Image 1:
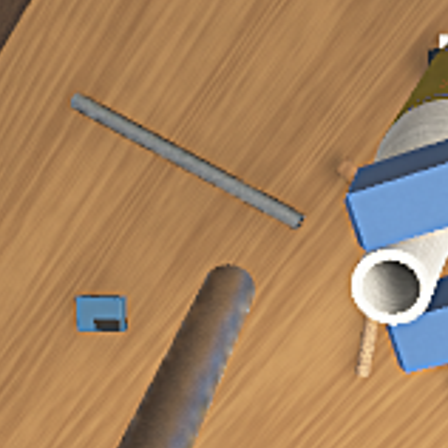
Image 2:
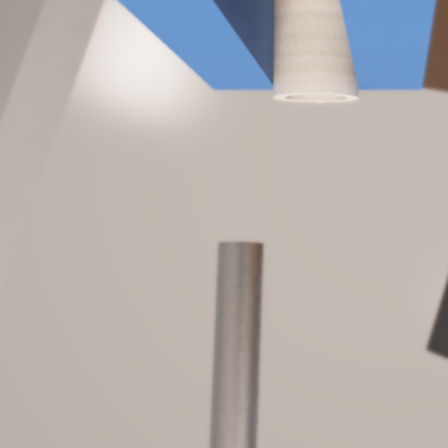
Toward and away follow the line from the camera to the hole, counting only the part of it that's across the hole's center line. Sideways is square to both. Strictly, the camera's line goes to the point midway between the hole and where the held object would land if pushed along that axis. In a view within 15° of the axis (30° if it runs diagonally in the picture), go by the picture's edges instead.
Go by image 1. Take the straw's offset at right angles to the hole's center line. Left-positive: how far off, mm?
27.0 mm
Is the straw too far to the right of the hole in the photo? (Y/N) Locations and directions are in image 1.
N
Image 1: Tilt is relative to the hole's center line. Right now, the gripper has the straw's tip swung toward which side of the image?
Left
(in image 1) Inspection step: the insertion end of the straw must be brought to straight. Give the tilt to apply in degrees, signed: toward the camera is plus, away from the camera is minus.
6.2°
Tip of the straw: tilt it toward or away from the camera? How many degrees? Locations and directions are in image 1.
Toward, 6.2°
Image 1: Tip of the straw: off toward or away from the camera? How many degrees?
Away, 6.2°
